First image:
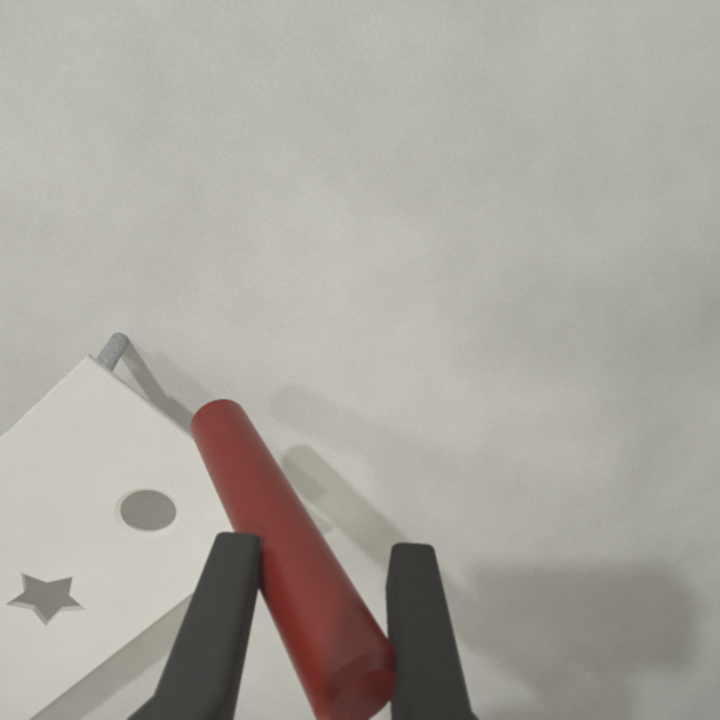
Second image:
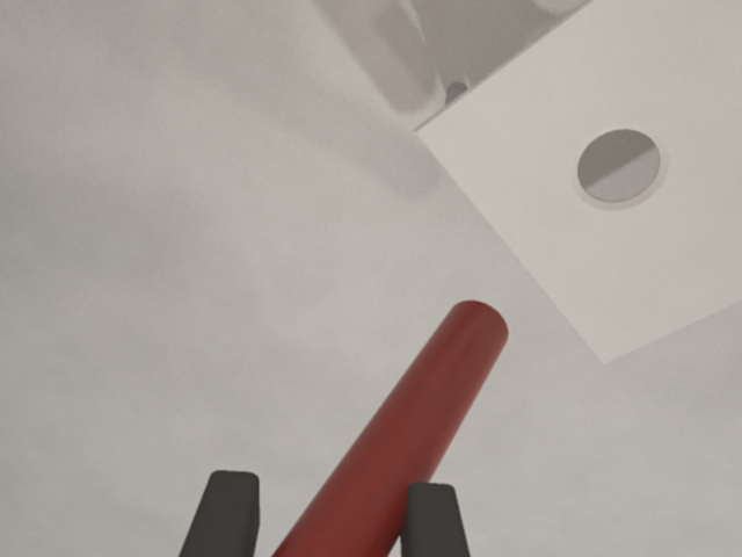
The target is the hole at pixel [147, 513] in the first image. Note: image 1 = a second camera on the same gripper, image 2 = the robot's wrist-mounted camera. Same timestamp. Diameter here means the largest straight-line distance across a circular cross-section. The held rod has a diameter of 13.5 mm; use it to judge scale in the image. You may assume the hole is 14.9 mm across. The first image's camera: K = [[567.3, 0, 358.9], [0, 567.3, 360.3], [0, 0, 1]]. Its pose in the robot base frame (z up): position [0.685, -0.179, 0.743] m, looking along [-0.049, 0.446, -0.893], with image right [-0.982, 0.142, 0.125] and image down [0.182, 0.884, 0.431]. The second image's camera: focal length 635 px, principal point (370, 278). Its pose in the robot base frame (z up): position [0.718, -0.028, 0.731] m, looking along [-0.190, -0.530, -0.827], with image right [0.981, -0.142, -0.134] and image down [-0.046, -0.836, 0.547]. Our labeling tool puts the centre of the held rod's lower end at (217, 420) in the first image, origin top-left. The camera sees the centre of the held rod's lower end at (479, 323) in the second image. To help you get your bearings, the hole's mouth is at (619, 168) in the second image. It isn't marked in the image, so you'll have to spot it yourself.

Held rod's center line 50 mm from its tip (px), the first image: (292, 563)
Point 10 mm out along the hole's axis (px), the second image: (629, 191)
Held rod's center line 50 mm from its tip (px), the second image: (368, 498)
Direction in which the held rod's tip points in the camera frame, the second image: [0.46, -0.47, 0.75]
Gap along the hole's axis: 8.0 mm
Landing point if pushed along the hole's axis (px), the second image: (479, 302)
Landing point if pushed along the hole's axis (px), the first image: (220, 404)
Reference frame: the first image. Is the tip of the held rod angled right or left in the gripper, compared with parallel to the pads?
Left
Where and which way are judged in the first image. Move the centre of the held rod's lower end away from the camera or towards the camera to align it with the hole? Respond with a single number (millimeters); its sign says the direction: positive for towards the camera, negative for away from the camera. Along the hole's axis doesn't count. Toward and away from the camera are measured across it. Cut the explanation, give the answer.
-38.6
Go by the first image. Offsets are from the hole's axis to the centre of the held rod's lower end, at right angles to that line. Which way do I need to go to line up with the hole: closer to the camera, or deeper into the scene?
Deeper into the scene.
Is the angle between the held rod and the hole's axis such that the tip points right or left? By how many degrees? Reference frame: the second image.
Right, 19°
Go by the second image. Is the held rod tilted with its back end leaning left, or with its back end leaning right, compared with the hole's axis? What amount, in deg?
Left, 19°
